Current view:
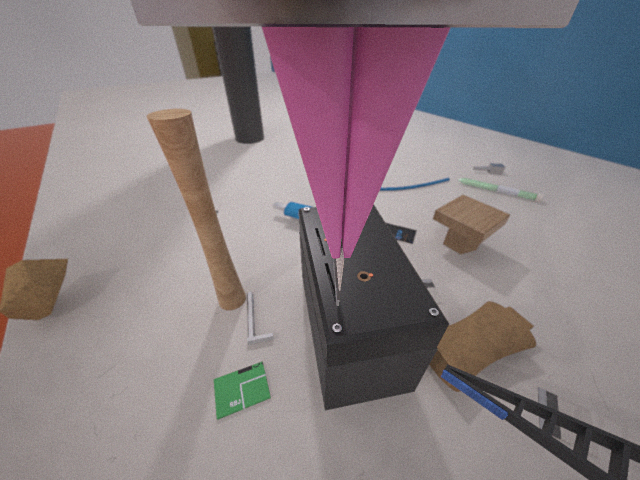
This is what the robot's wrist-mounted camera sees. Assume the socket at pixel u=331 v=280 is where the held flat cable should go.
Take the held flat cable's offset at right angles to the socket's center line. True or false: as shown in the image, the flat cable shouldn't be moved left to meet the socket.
False
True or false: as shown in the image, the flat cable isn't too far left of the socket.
True
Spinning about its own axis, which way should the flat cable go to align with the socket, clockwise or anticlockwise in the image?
It should go anticlockwise.
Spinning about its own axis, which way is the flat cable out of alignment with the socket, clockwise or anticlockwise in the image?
It's out clockwise.
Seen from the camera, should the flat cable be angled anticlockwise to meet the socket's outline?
Yes
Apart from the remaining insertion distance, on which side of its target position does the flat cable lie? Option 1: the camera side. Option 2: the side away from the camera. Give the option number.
1
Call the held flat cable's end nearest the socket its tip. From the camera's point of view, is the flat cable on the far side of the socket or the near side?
The near side
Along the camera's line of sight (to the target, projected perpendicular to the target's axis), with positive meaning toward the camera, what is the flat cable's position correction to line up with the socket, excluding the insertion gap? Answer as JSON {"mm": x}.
{"mm": -11.1}
